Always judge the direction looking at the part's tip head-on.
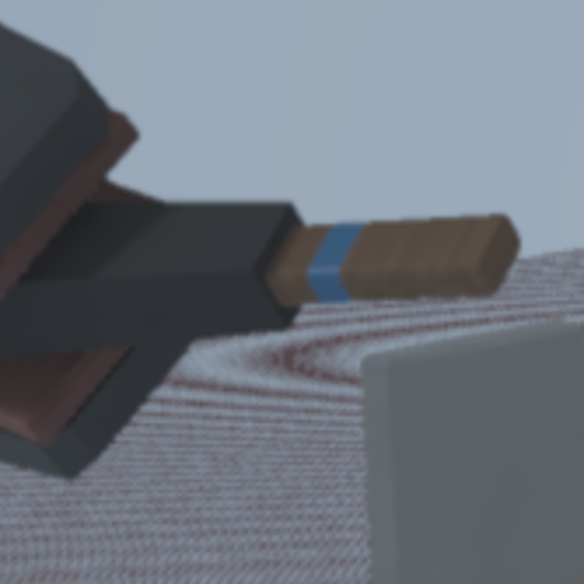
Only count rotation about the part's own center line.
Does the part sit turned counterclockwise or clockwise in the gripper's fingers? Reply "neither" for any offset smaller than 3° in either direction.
clockwise
